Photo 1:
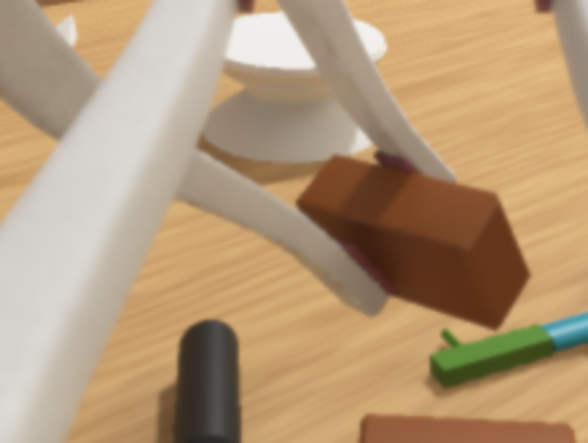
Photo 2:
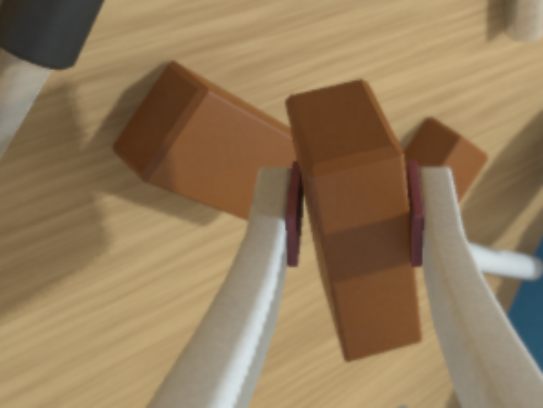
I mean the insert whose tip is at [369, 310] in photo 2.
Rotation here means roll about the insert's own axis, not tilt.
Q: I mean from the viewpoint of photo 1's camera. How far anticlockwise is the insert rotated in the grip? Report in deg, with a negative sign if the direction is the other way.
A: -14

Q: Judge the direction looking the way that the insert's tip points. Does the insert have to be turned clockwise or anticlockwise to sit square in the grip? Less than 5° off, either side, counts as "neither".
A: clockwise

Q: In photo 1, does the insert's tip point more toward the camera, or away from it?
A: toward
